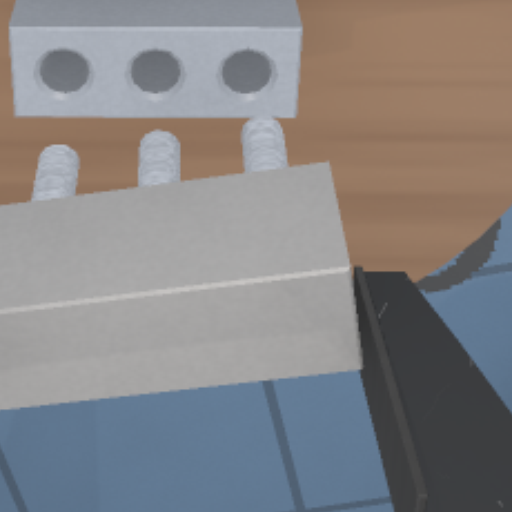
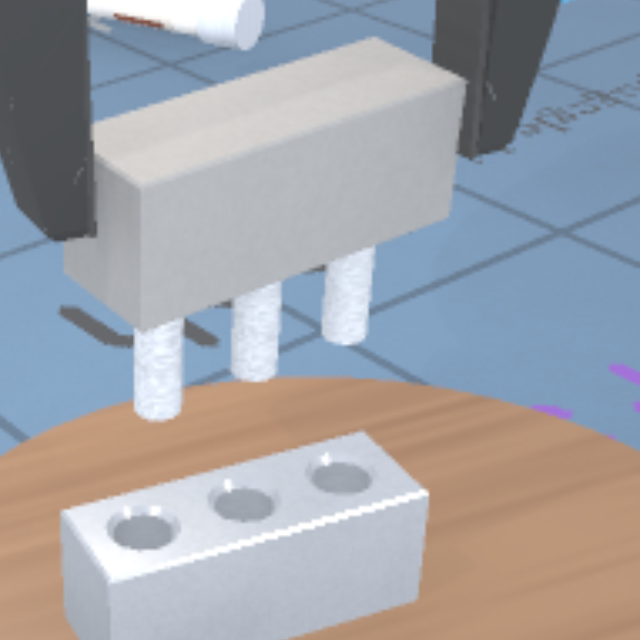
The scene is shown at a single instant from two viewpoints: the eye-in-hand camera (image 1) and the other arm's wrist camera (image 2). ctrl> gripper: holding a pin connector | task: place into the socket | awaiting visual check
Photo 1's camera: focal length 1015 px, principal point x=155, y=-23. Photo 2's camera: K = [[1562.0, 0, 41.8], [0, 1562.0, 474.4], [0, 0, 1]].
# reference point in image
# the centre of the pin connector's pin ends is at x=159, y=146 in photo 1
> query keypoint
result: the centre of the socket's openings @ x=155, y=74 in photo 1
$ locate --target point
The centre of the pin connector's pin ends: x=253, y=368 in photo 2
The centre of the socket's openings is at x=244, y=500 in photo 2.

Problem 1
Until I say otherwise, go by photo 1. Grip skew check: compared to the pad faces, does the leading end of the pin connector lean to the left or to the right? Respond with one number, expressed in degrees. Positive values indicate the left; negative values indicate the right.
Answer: -1
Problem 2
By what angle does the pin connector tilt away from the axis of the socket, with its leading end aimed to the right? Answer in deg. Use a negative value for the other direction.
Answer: 1
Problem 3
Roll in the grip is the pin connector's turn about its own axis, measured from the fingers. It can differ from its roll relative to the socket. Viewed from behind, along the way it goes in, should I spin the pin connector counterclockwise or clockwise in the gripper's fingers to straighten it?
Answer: clockwise
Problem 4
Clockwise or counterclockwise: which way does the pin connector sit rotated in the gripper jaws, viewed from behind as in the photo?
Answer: Counterclockwise
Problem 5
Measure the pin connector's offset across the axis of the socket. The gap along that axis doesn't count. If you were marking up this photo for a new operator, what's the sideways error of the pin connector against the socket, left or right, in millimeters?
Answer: Right, 0.7 mm
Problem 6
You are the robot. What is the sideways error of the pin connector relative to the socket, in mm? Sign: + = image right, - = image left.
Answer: +0.7 mm
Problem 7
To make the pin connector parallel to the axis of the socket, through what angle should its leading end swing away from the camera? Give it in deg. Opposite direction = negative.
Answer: 3
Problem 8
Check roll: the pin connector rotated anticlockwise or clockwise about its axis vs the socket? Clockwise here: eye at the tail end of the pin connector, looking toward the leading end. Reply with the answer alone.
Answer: anticlockwise
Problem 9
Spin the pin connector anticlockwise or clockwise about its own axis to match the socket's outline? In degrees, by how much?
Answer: 11° clockwise
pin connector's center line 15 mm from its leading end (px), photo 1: x=157, y=237
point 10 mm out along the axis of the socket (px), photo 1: x=154, y=117
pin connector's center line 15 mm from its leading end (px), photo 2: x=260, y=240
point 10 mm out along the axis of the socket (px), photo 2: x=246, y=422
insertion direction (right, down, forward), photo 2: [0.05, 0.82, 0.57]
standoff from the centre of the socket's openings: 16.4 mm
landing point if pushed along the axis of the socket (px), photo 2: x=249, y=498
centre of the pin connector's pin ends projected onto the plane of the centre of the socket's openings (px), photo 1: x=160, y=74
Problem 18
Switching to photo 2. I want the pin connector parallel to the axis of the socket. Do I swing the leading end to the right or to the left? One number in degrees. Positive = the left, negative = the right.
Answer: -1
